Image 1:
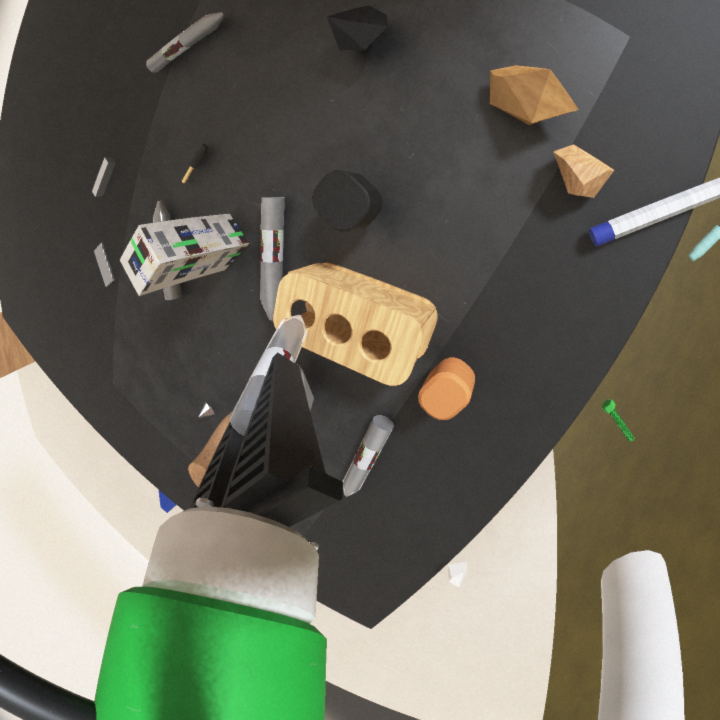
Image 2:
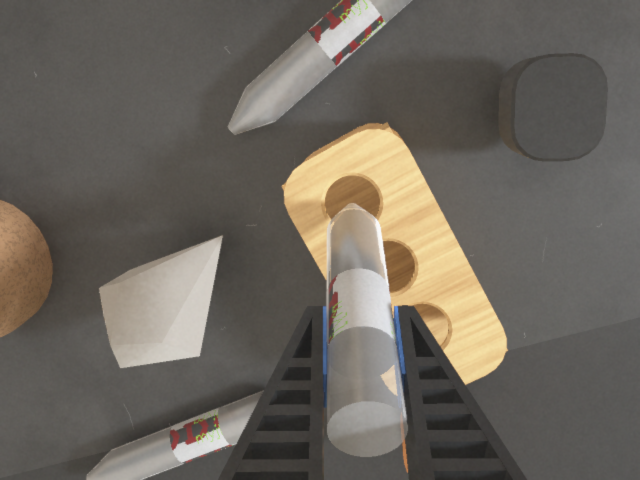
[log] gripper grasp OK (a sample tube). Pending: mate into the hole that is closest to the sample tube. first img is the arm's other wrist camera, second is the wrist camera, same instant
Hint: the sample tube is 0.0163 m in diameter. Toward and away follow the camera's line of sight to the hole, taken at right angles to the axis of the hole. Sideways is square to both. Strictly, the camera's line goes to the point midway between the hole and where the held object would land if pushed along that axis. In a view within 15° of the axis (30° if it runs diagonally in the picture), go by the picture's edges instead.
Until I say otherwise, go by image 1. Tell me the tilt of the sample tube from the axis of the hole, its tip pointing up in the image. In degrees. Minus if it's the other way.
18
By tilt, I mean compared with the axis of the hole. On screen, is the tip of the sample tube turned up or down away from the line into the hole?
up
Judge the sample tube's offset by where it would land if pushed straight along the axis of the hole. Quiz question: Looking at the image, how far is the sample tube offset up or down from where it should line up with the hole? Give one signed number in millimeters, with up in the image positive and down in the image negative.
-0.9 mm
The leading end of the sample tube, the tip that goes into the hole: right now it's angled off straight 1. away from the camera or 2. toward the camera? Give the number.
1
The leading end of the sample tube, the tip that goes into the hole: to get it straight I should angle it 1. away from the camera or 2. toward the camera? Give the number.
2
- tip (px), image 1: (298, 318)
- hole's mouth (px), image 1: (301, 315)
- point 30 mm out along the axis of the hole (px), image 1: (272, 330)
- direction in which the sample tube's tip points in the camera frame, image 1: [0.09, -0.55, 0.83]
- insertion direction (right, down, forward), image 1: [0.38, -0.36, 0.85]
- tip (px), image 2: (352, 208)
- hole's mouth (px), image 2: (352, 203)
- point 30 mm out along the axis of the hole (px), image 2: (348, 221)
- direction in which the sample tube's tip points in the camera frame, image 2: [0.01, -0.54, 0.84]
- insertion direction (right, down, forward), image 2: [0.08, -0.22, 0.97]
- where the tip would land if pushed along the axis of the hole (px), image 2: (352, 206)
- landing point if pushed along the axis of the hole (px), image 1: (302, 316)
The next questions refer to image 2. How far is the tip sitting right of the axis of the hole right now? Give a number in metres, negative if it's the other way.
0.0001
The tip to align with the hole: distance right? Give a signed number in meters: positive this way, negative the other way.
-0.0001
